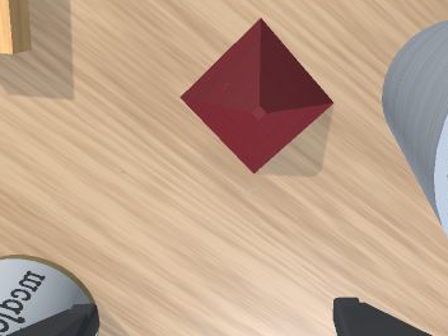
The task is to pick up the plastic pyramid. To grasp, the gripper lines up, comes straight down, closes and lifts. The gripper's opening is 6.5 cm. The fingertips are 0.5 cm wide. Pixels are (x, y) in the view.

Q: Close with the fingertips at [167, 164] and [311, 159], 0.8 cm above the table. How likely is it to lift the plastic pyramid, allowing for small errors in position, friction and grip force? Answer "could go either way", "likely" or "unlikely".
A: unlikely
